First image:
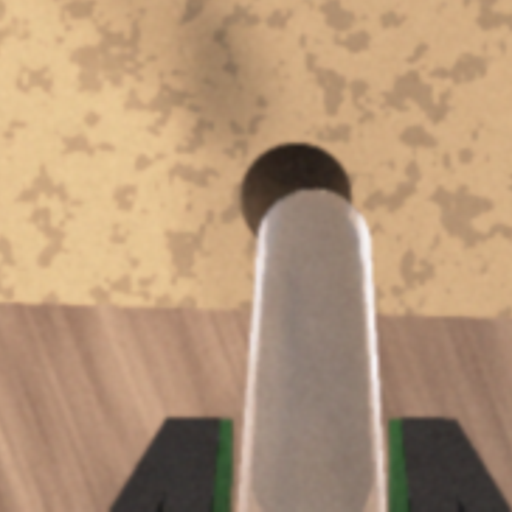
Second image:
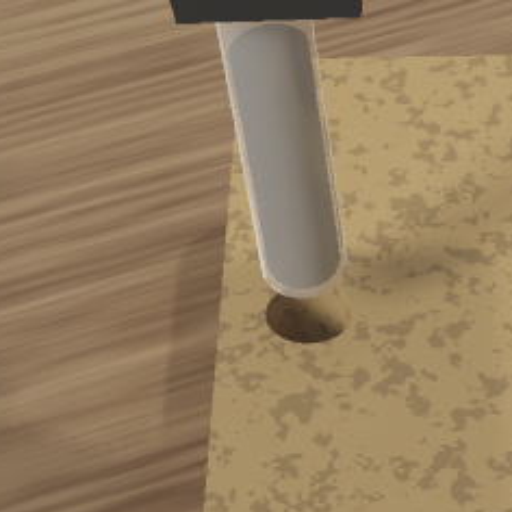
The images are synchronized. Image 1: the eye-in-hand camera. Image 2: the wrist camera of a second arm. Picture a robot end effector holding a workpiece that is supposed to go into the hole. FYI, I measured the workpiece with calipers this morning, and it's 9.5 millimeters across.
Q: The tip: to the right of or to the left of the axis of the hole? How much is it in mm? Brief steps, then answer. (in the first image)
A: Tip at (313, 237), hole at (296, 198)
Gap along the axis ≈ 7.4 mm
Pushed straight in, it lands at (313, 198)
Its miss has a component of 17.6 px right
Scale that way ≈ 11.05 px/mm
Offset = 17.6 / 11.05 = 1.6 mm
Final answer: Right, 1.6 mm
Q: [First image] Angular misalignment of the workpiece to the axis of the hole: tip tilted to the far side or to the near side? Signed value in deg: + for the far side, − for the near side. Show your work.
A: Tip at (313, 237)
30 mm back along its center line: (311, 483)
If it were straight, that would be at (314, 455)
The difference has a component of 28.4 px to the far side
At about 15.03 px/mm, that's 28.4 / 15.03 = 1.9 mm
Its back end leans asin(1.9 / 30) = 4° that way, so its tip points to the near side
Final answer: -4
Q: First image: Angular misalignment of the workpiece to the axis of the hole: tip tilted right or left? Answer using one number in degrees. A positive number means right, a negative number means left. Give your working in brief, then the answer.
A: Tip at (313, 237)
30 mm back along its center line: (311, 483)
If it were straight, that would be at (314, 455)
The difference has a component of 1.9 px left
At about 15.14 px/mm, that's 1.9 / 15.14 = 0.1 mm
Its back end leans asin(0.1 / 30) = 0° that way
Final answer: 0
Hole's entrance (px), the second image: (309, 312)
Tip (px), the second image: (305, 272)
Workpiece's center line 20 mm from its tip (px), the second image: (281, 124)
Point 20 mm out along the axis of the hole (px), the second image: (298, 172)
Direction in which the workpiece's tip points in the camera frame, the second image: [0.07, 0.63, 0.77]
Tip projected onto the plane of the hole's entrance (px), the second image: (310, 322)
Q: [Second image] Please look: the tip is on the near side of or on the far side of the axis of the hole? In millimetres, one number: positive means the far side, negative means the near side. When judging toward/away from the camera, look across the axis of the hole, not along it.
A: -1.6
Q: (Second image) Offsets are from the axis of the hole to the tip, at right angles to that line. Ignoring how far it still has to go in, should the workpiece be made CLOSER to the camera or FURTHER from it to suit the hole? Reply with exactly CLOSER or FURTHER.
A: FURTHER
